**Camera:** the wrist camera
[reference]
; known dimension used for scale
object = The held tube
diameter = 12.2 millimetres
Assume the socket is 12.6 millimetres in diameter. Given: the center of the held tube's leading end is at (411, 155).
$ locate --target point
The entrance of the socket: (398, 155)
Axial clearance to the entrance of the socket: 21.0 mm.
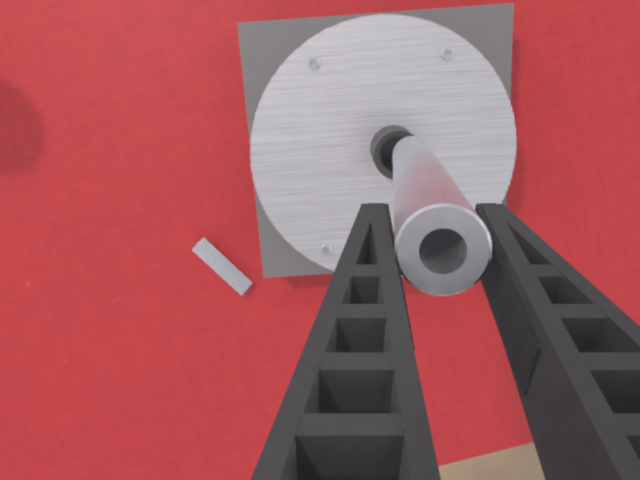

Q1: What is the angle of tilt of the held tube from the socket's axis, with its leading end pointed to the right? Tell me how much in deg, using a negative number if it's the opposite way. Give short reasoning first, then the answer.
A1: Leading end at (411, 155)
50 mm back along its center line: (418, 176)
If it were straight, that would be at (442, 191)
The difference has a component of 25.0 px to the left
At about 4.13 px/mm, that's 25.0 / 4.13 = 6.1 mm
Its tail end leans asin(6.1 / 50) = 7° that way, so its leading end points to the right
Final answer: 7
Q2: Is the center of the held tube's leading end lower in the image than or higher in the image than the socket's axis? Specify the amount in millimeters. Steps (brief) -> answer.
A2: Leading end at (411, 155), socket at (398, 155)
Gap along the axis ≈ 21.0 mm
Pushed straight in, it lands at (402, 144)
Its miss has a component of 11.1 px toward the top of the picture
Scale that way ≈ 2.78 px/mm
Offset = 11.1 / 2.78 = 4.0 mm
Final answer: higher, 4.0 mm
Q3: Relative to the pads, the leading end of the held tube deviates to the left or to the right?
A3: right
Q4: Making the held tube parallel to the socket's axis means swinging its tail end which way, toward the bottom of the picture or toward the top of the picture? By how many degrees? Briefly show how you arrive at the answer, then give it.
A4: Leading end at (411, 155)
50 mm back along its center line: (418, 176)
If it were straight, that would be at (442, 191)
The difference has a component of 15.1 px toward the top of the picture
At about 4.05 px/mm, that's 15.1 / 4.05 = 3.7 mm
Its tail end leans asin(3.7 / 50) = 4° that way, so its leading end points toward the bottom of the picture
Final answer: down, 4 degrees
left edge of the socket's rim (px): (381, 155)
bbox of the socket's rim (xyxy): [381, 138, 415, 172]
